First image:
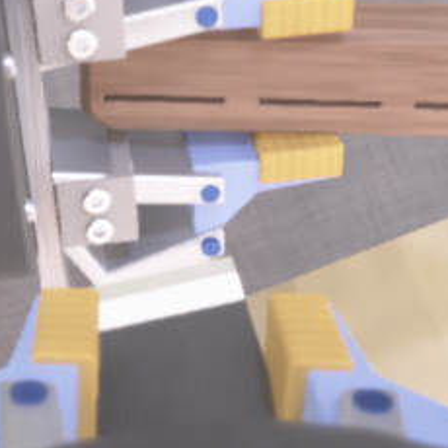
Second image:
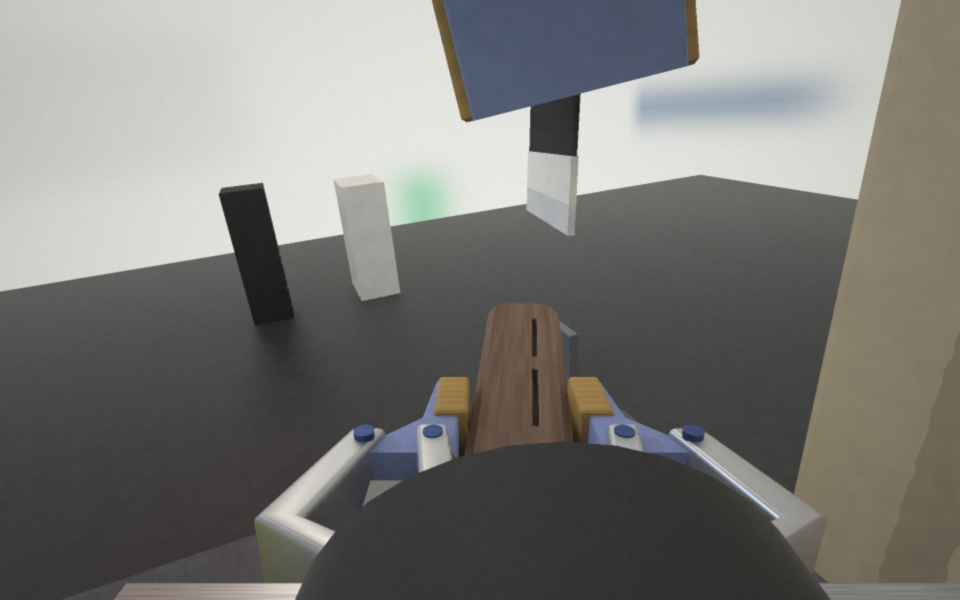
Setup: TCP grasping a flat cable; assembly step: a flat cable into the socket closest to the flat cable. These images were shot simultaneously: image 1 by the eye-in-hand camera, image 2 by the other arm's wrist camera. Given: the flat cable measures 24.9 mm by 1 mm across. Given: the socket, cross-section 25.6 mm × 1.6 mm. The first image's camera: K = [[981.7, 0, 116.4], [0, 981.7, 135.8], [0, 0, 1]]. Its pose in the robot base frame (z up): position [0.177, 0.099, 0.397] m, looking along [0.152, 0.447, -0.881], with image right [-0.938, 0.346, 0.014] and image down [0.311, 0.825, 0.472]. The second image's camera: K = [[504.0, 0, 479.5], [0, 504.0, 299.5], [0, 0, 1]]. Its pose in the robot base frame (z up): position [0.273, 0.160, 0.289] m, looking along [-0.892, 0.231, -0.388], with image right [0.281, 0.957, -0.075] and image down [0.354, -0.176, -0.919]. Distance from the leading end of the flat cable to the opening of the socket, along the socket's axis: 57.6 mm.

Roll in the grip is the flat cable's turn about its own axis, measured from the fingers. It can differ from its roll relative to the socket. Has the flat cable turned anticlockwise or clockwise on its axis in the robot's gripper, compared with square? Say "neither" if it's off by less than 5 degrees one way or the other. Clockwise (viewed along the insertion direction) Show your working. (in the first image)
Across its leading end, its midline runs from (80, 292) to (231, 258)
Square in the fingers, that would run from (78, 279) to (231, 271)
So it's rolled about 13° anticlockwise
=> anticlockwise
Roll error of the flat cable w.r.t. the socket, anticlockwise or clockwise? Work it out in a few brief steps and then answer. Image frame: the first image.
Across its leading end, its midline runs from (80, 292) to (231, 258)
Matched to the socket, that would run from (78, 279) to (231, 271)
So it's rolled about 13° anticlockwise
=> anticlockwise
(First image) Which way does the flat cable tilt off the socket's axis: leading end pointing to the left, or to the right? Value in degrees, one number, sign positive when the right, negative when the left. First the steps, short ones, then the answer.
Leading end at (155, 275)
20 mm back along its center line: (175, 365)
If it were straight, that would be at (158, 366)
The difference has a component of 16.3 px to the right
At about 7.01 px/mm, that's 16.3 / 7.01 = 2.3 mm
Its tail end leans asin(2.3 / 20) = 7° that way, so its leading end points to the left
=> -7
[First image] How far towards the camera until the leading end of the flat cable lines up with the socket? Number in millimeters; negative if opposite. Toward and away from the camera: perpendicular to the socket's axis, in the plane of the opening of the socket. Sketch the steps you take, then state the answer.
The first image: leading end at (155, 275), socket at (163, 100)
The second image: leading end at (546, 220), socket at (536, 487)
Let g be the gap along the axis, d the offset away from the first image's camera, and s the offset to the right in the first image
s ≈ -3.1 mm
In the first image it looks 27.9 mm out along the axis: 0.5 g + 0.87 d + 0.01 s = 27.9
In the second image it looks 38.7 mm out along the axis: 0.71 g + 0.1 d + 0.7 s = 38.7
Solving: g = 57.7 mm, d = -1.1 mm
=> -1.1
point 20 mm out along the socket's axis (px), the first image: (167, 151)
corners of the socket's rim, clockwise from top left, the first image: (103, 95), (225, 98), (224, 104), (102, 101)
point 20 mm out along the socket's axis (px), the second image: (540, 408)
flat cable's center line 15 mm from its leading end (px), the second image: (550, 117)
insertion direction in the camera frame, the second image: [0.01, 0.91, 0.42]
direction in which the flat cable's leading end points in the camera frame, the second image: [0.00, 0.95, 0.31]
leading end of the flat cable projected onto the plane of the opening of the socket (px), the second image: (533, 498)
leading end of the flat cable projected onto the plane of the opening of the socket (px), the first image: (149, 96)
